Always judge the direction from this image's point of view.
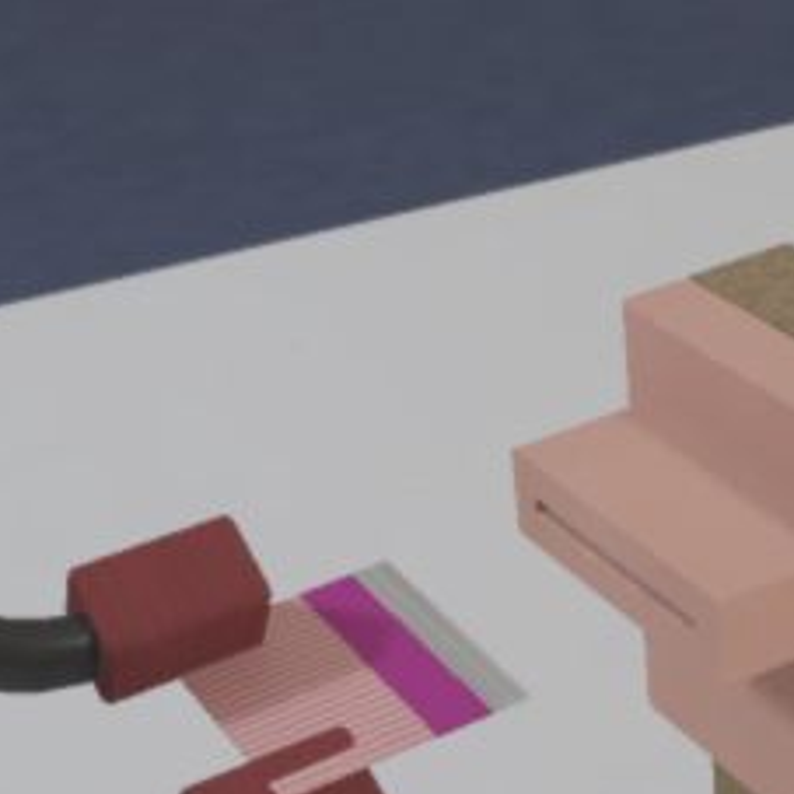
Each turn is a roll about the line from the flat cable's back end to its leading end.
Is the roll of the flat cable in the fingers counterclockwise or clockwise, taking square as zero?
counterclockwise
